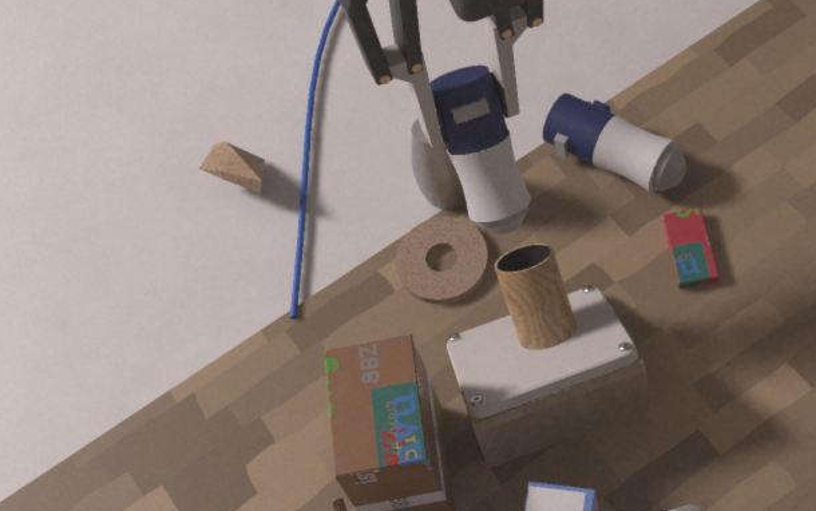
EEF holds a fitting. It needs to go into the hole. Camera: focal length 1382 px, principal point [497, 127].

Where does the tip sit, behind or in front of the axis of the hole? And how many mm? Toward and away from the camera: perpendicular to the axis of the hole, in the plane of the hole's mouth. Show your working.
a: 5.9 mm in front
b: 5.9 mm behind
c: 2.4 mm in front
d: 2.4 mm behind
Tip at [506, 228], hole at [523, 258]
Gap along the axis ≈ 20.3 mm
Pushed straight in, it lands at [518, 264]
Its miss has a component of 4.7 px toward the viewer
Scale that way ≈ 0.8 px/mm
Offset = 4.7 / 0.8 = 5.9 mm
Final answer: a

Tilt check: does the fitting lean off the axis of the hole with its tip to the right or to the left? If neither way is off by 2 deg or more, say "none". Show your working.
Tip at [506, 228]
50 mm back along its center line: [476, 135]
If it were straight, that would be at [476, 135]
The difference has a component of 0.0 px to the right
At about 2.09 px/mm, that's 0.0 / 2.09 = 0.0 mm
Its back end leans asin(0.0 / 50) = 0° that way
Final answer: none
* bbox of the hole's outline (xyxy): [496, 244, 550, 271]
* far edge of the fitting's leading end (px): [505, 223]
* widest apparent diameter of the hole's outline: 56 px
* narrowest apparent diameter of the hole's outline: 22 px
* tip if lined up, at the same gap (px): [511, 221]
